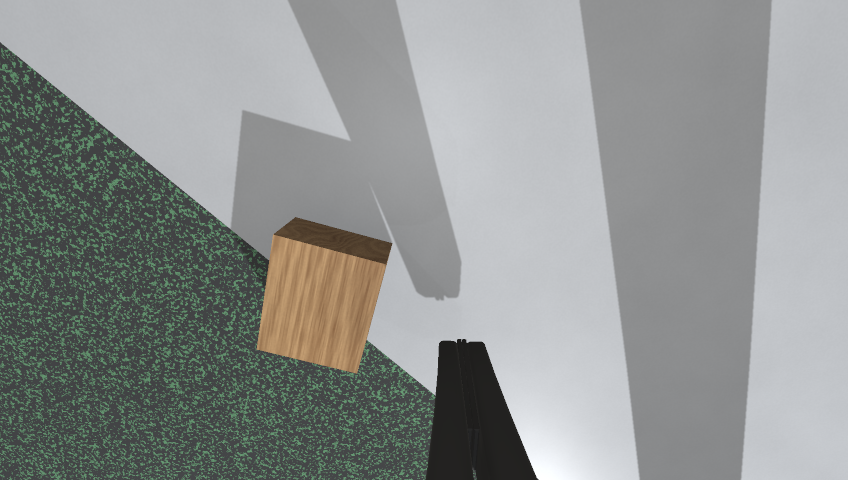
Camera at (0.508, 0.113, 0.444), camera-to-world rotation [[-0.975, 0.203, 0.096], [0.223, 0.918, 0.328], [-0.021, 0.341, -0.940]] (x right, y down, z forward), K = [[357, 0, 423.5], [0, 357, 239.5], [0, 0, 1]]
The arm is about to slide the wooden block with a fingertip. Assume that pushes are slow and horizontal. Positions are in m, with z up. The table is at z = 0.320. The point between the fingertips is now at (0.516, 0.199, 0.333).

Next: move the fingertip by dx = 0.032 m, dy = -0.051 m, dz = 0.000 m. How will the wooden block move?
It slides, and turns counterclockwise by about 40° (seen from above).

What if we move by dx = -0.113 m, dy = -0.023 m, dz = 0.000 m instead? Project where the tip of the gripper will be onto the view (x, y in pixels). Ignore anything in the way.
(791, 237)
